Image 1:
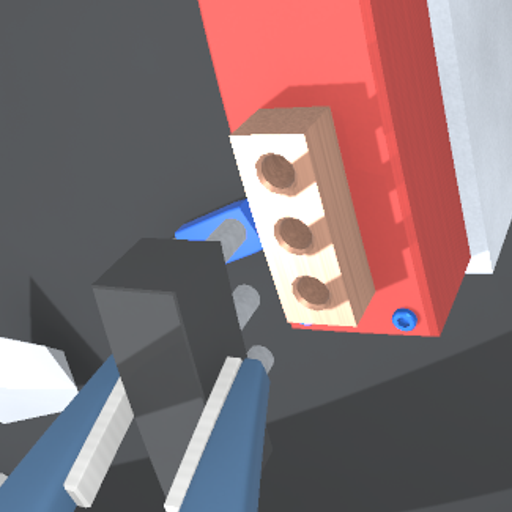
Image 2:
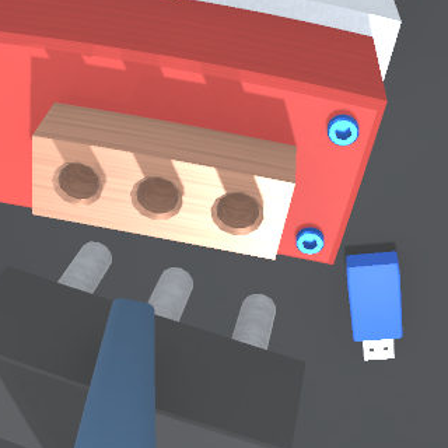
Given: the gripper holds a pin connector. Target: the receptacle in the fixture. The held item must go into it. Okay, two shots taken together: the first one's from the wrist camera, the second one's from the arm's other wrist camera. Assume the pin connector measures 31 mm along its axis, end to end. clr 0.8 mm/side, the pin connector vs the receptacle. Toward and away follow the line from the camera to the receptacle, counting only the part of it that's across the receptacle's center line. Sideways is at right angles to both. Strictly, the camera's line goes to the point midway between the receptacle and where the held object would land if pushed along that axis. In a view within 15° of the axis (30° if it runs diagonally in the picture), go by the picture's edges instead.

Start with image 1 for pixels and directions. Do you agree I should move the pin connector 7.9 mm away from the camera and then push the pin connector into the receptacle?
No. That move goes the wrong way. Tilt the pin connector's rear end 9° away from the camera, pivoting on its leading end. Roll it 4° counterclockwise, as seen from its rear end. Shift the pin connector 7.9 mm toward the camera. Then push it straight in.
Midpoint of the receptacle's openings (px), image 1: x=293, y=236
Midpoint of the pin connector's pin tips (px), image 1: x=247, y=296
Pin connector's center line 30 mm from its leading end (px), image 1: x=169, y=404
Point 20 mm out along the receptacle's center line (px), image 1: x=241, y=306
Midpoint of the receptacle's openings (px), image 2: x=156, y=198
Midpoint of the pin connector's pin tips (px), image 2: x=176, y=281
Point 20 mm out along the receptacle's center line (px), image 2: x=128, y=288
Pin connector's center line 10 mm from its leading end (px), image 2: x=157, y=323
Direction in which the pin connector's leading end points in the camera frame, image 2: [0.18, -0.55, 0.82]
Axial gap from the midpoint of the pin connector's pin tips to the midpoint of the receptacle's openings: 10.6 mm
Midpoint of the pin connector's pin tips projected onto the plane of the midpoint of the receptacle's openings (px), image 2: x=187, y=236
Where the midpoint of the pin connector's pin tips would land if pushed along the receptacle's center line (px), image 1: x=273, y=261
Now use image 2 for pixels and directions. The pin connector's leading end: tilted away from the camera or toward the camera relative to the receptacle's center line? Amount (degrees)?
Away, 6°
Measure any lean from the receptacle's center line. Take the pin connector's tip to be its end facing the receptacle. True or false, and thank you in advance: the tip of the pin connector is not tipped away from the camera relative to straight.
False
